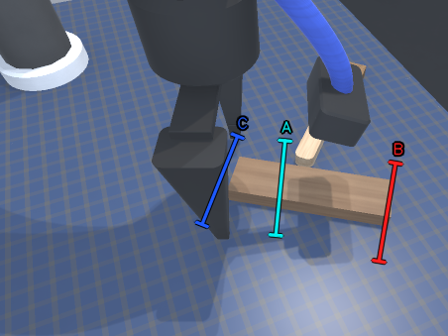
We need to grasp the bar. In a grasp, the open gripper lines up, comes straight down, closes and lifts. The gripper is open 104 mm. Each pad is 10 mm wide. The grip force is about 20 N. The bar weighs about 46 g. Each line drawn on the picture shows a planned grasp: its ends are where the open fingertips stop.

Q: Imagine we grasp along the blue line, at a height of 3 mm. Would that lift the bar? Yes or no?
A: No
